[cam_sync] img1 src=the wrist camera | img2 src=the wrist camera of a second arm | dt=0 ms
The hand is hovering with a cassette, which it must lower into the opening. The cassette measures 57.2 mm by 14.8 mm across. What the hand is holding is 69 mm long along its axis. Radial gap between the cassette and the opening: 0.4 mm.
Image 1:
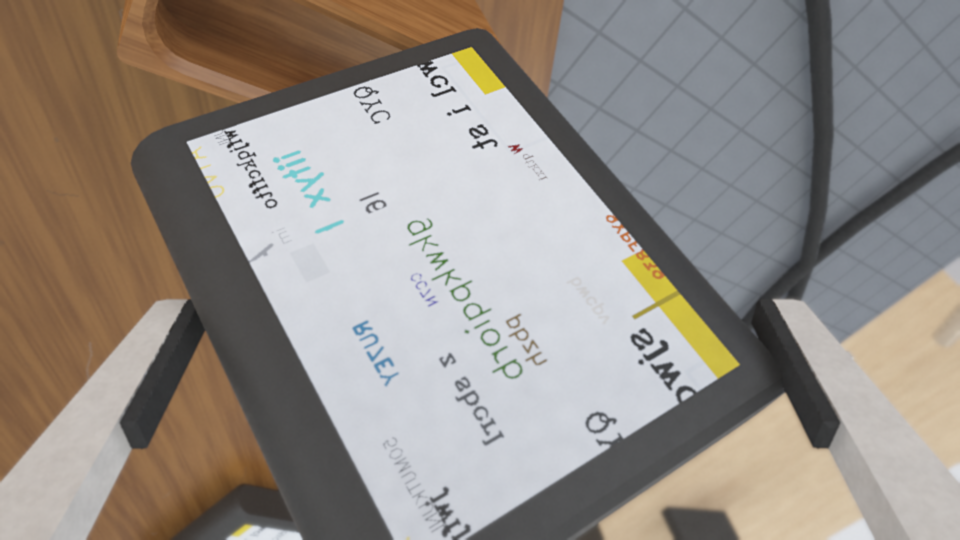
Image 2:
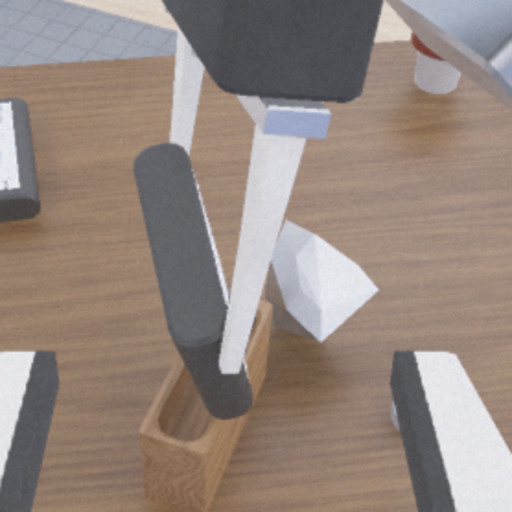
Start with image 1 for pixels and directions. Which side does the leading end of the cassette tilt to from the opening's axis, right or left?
Left

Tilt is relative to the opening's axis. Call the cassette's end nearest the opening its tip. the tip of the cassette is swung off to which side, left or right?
left

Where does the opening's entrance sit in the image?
[348, 80]

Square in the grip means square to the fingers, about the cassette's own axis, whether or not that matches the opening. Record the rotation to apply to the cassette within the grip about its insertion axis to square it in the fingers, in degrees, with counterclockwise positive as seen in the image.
+7°

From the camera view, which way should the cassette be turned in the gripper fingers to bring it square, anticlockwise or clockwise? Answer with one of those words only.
anticlockwise

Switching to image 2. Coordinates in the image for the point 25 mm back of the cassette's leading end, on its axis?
[202, 304]

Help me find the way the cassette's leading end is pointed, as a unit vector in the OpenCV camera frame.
[0.12, 0.37, 0.92]

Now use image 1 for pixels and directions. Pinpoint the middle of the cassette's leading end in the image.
[329, 106]

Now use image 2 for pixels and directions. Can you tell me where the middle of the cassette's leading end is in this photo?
[213, 333]

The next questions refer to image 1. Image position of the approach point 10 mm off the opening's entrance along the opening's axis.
[357, 114]

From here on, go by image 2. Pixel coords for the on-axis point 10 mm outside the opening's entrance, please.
[209, 344]

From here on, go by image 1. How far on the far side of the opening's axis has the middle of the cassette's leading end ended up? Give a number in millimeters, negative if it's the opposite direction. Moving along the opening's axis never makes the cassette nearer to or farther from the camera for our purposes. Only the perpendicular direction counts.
-2.4

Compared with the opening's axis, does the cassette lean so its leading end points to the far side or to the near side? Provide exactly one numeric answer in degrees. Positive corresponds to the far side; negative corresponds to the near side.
-14

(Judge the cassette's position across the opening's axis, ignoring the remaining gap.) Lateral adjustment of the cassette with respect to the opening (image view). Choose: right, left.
Right

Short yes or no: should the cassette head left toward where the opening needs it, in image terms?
No

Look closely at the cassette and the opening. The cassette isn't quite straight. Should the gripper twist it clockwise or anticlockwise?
clockwise

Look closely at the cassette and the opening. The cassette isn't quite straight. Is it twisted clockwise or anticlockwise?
anticlockwise

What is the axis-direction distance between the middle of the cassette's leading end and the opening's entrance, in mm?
10.1

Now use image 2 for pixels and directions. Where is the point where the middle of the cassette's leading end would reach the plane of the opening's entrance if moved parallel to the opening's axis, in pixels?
[213, 353]

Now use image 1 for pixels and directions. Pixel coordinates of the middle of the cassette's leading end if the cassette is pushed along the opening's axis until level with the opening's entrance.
[321, 71]

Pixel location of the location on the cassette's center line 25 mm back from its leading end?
[410, 227]

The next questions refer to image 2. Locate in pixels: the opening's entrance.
[209, 364]
